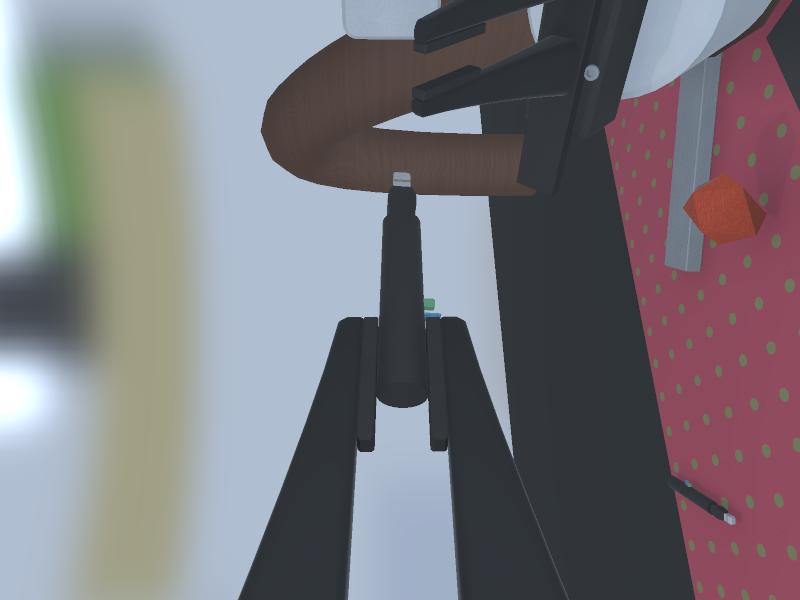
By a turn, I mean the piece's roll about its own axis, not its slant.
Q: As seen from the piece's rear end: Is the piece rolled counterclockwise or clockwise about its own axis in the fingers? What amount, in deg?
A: clockwise, 5°

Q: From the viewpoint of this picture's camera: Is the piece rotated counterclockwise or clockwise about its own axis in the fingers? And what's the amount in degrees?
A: clockwise, 5°

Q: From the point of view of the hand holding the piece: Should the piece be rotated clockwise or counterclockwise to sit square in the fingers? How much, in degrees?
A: counterclockwise, 5°
